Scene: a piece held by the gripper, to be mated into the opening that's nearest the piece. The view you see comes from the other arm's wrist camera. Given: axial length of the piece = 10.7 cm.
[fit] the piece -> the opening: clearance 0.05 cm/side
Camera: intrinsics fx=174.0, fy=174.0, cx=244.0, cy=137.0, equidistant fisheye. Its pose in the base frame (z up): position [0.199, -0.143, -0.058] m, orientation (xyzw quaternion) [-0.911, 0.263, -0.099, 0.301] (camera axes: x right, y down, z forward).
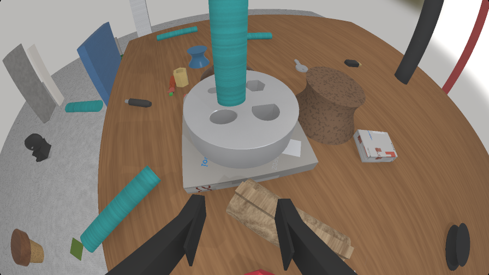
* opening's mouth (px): x=223, y=116
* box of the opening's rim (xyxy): [209, 108, 237, 123]
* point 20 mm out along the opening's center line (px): x=221, y=97
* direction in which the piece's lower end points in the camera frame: [-0.02, 0.62, 0.79]
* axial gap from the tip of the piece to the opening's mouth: 1.46 cm
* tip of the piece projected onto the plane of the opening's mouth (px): x=232, y=113
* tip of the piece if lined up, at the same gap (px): x=221, y=102

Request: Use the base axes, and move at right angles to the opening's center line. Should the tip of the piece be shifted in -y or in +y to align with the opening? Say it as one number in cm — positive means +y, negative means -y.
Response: 0.11

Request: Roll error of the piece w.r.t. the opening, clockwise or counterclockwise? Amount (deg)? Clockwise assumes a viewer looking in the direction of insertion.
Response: 1.2 deg counterclockwise

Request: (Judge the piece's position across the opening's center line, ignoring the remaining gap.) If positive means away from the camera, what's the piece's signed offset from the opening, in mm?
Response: +2.4 mm

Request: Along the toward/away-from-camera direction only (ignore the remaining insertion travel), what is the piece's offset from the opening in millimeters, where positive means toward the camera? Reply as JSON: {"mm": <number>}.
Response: {"mm": -2.4}

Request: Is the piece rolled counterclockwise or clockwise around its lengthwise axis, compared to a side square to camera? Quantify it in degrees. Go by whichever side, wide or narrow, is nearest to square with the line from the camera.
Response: 8.7 deg counterclockwise

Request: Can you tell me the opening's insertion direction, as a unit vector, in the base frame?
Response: [0.00, 0.00, -1.00]

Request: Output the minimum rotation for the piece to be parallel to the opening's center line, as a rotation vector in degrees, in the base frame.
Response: [1, 0, 0]

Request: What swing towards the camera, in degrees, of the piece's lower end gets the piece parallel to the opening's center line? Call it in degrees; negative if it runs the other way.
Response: -1.2

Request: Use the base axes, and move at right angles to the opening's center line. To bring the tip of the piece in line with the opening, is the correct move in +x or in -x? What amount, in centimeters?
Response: 0.76 cm -x
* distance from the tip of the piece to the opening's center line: 0.77 cm
